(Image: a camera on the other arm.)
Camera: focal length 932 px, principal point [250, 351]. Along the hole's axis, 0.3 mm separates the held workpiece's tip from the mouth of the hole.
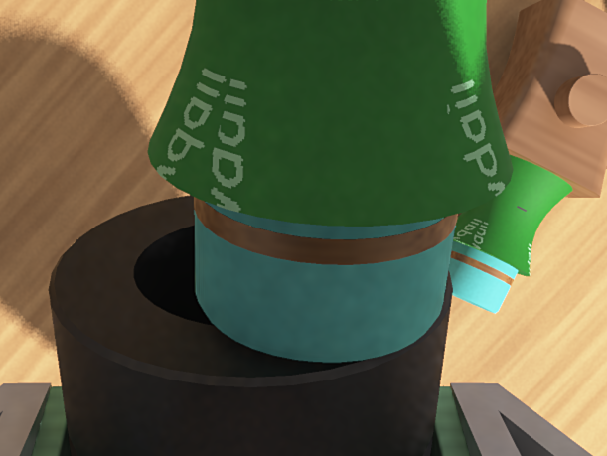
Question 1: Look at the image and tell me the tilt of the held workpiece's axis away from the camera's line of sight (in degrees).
60.8°

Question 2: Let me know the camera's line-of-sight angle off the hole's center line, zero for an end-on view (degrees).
62.2°

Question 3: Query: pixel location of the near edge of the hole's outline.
[245, 328]

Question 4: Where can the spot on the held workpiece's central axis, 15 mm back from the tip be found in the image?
[335, 57]

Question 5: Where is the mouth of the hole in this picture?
[250, 267]

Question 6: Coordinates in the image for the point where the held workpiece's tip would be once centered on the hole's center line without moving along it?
[250, 262]

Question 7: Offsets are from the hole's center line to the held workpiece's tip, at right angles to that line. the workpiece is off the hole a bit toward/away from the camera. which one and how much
toward, 4.6 mm

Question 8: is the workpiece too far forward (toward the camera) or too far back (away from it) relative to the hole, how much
too far forward, 4.6 mm

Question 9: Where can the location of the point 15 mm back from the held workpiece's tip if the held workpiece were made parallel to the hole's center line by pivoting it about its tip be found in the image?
[328, 57]

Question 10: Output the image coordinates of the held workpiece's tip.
[317, 298]

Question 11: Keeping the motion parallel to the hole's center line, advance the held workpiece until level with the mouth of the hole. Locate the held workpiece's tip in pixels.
[317, 302]

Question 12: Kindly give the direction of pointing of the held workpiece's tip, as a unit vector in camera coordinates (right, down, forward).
[-0.03, 0.84, 0.54]

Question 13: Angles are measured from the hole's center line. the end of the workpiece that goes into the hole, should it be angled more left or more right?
right

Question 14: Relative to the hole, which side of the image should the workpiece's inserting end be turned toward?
Right
